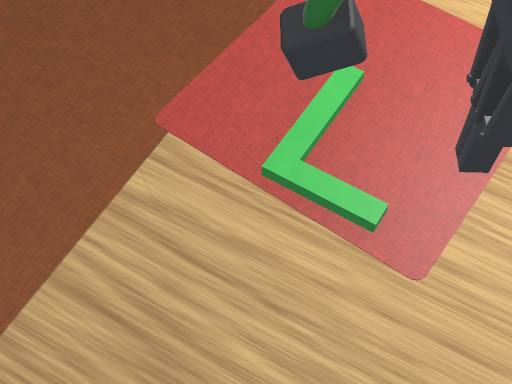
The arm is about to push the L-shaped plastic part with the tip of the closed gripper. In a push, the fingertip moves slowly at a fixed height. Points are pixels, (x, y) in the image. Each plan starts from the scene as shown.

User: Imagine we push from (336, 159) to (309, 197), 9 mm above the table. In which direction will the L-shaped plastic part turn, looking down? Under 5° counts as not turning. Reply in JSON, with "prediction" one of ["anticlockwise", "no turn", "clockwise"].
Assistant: {"prediction": "clockwise"}

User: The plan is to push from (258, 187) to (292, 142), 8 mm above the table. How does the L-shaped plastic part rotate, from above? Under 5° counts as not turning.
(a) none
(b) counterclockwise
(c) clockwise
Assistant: c

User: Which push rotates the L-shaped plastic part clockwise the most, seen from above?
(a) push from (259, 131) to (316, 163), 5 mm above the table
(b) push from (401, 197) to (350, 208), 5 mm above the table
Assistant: (b)

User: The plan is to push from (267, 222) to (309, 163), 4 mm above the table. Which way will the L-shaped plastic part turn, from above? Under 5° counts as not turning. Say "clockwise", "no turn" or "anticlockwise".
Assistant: no turn

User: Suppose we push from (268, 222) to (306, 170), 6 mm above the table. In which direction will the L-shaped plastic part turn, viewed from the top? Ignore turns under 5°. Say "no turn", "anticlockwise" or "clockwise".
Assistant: no turn

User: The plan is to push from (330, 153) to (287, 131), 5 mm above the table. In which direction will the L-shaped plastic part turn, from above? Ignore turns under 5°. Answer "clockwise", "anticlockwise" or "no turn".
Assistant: no turn
